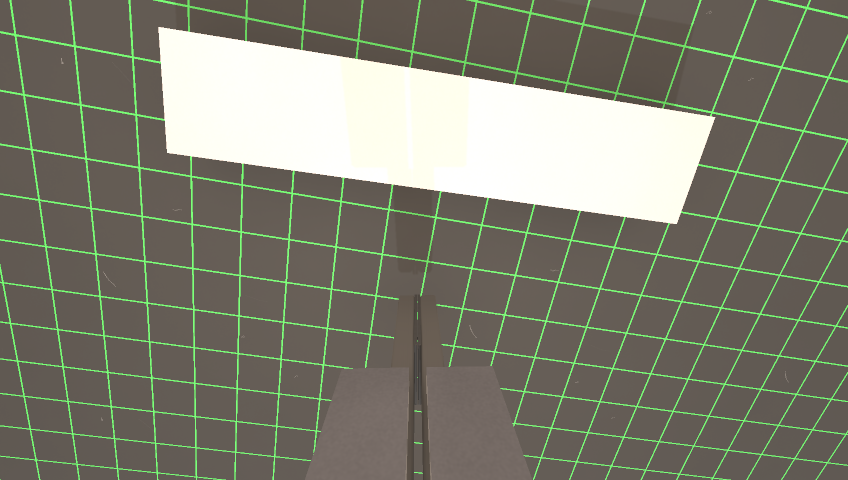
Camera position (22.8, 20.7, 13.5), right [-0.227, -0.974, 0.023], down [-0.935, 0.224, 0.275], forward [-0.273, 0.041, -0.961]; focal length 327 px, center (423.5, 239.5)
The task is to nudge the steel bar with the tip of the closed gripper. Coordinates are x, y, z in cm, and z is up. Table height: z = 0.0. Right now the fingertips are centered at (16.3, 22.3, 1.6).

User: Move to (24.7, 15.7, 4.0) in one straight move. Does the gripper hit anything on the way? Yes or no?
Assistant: No
